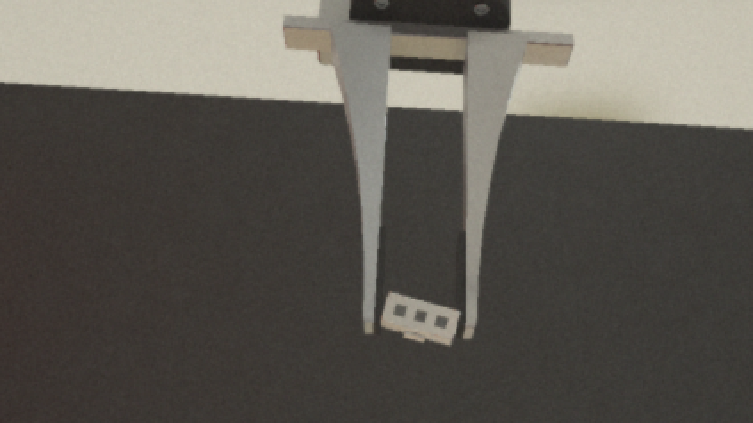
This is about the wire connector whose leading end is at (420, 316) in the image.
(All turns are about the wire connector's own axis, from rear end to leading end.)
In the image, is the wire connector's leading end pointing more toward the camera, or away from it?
Toward
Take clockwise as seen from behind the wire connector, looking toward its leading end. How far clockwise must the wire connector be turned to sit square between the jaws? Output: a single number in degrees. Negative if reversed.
12
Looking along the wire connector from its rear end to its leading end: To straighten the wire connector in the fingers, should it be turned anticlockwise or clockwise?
Clockwise
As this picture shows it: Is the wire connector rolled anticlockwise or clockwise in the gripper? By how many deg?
Clockwise, 12 degrees
